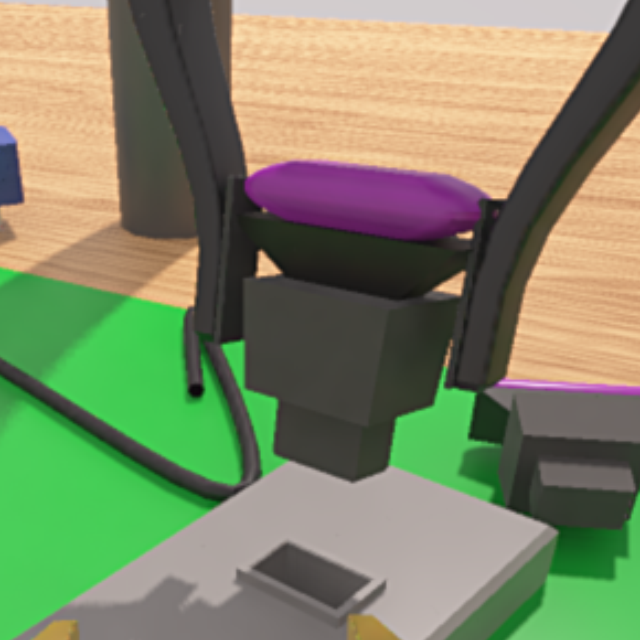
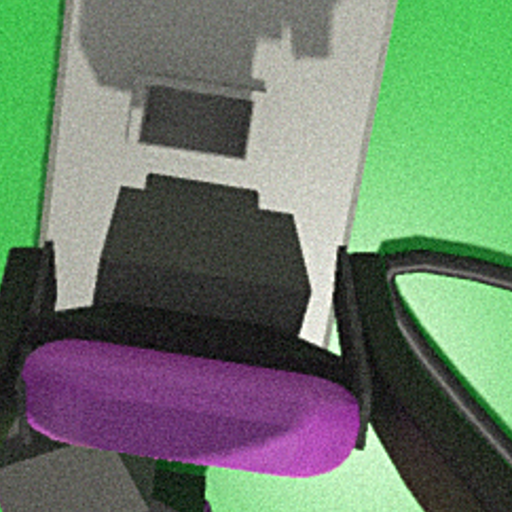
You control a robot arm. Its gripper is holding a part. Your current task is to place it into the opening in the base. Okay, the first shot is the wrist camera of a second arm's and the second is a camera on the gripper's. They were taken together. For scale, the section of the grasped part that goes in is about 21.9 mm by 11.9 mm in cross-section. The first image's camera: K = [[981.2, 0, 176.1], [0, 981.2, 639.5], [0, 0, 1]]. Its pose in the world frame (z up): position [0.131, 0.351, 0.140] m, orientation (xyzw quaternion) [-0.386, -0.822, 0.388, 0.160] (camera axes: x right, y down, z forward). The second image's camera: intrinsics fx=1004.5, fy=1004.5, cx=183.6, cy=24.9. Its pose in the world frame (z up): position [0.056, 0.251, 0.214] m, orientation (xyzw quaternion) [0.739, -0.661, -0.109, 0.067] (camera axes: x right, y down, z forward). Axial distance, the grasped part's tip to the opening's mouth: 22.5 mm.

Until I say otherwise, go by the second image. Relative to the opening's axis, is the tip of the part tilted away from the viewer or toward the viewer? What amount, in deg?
toward, 11°
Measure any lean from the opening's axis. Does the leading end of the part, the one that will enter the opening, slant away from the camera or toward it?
toward
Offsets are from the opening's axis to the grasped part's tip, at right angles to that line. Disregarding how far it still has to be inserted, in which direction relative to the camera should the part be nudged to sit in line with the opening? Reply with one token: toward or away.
toward
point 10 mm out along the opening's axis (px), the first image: (312,535)
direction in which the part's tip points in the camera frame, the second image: [0.03, -0.43, 0.90]
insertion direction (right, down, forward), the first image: [0.04, 0.76, 0.65]
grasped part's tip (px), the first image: (329,463)
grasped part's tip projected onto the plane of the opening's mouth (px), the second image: (203,161)
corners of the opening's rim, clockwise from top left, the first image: (250,566), (287,540), (371,579), (336,608)
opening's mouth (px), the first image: (310,572)
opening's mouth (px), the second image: (195,122)
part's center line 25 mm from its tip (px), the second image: (194,289)
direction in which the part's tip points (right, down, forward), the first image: [-0.05, 0.87, 0.50]
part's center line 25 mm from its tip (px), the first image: (344,343)
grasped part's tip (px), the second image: (197,204)
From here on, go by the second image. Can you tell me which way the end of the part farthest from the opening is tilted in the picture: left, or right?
Right
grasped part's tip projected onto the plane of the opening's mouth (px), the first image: (322,550)
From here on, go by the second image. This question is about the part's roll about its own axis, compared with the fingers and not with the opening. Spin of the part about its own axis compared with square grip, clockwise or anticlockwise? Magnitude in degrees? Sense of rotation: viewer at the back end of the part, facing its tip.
clockwise, 10°
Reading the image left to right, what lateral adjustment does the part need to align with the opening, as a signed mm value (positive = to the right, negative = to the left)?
-3.1 mm
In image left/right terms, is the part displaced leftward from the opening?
No
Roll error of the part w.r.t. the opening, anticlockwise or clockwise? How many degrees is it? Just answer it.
clockwise, 3°
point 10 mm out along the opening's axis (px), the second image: (192,138)
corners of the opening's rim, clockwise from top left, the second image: (146,85), (253,101), (244,158), (138,142)
